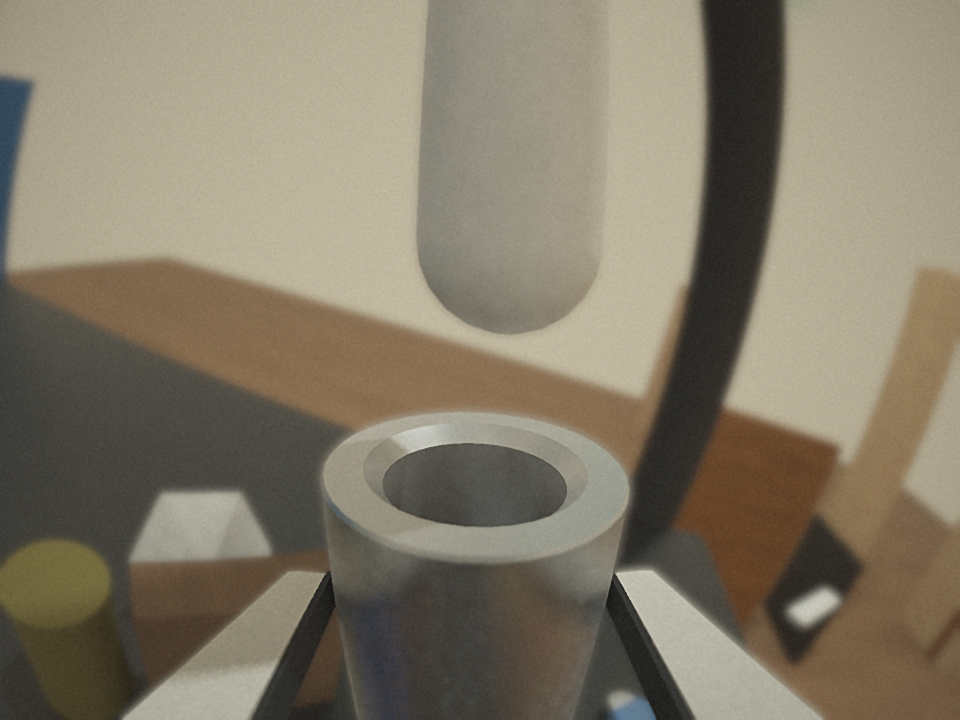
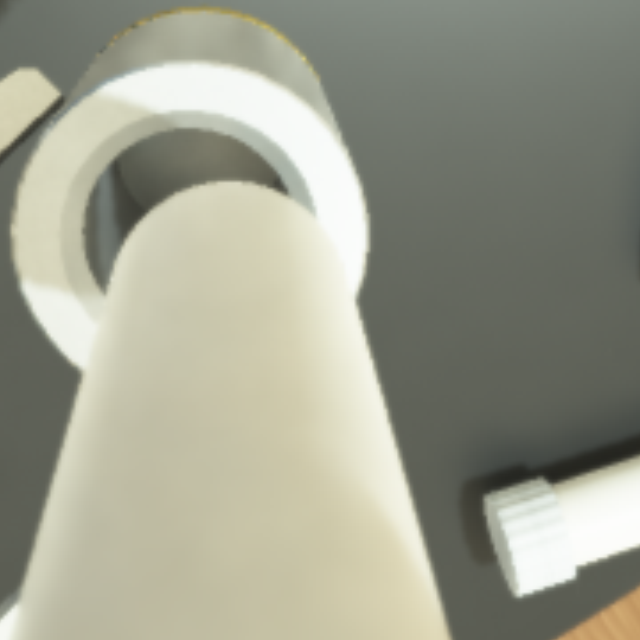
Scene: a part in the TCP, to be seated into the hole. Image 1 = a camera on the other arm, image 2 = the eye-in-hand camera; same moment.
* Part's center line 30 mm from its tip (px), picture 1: (517, 50)
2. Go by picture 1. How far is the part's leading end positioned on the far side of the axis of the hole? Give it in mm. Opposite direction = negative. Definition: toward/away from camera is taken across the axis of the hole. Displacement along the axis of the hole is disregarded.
2.9
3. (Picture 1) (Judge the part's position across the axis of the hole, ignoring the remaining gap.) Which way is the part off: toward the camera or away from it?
Away from the camera, 2.9 mm.
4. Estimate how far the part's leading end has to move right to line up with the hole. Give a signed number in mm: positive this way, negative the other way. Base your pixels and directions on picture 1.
-2.4
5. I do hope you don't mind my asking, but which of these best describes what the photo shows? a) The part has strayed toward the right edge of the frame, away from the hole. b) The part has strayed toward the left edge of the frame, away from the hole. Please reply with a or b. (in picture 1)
a
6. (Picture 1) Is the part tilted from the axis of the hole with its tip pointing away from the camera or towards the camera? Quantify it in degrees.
0°
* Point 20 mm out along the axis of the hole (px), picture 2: (183, 290)
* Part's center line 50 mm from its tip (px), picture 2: (229, 474)
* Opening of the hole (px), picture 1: (475, 464)
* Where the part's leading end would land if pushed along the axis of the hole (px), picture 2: (229, 238)
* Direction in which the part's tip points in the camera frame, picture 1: [-0.04, 0.96, 0.26]
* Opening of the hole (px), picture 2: (189, 238)
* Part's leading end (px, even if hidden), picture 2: (229, 273)
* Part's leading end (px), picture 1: (505, 331)
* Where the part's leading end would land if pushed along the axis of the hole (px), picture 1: (497, 454)
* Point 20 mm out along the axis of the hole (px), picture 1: (484, 276)
